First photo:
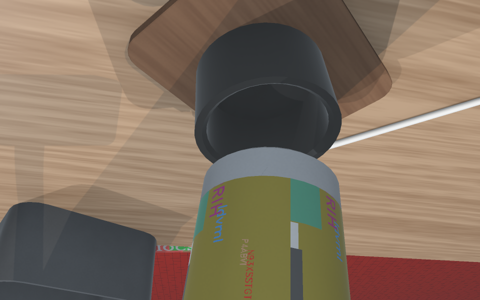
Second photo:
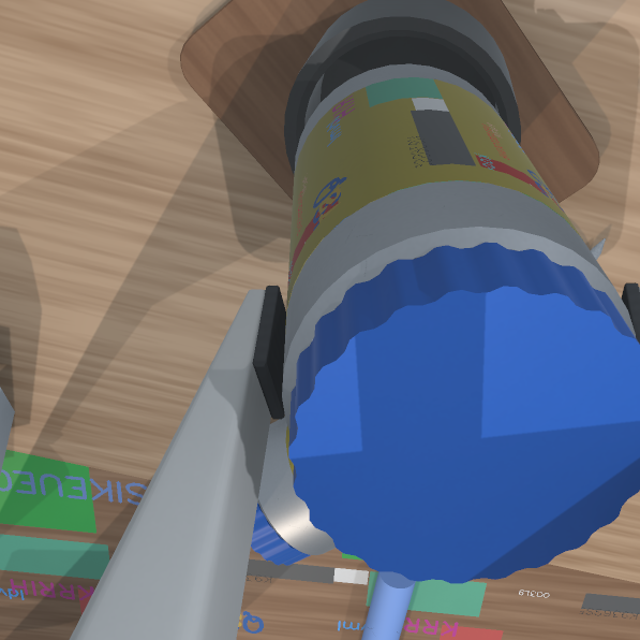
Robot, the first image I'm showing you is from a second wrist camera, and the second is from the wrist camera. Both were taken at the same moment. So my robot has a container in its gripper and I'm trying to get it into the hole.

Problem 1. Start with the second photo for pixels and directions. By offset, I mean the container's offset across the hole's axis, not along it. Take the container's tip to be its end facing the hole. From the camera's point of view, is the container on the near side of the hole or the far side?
The near side.

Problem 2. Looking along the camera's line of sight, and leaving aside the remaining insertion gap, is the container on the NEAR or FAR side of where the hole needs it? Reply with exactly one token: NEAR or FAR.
NEAR

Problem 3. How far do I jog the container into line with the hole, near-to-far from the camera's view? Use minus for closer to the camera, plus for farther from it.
+1.3 mm

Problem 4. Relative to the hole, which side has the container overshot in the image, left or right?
Right

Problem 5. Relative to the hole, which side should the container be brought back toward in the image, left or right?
Left

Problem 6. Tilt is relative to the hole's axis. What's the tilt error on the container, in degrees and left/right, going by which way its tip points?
8° left
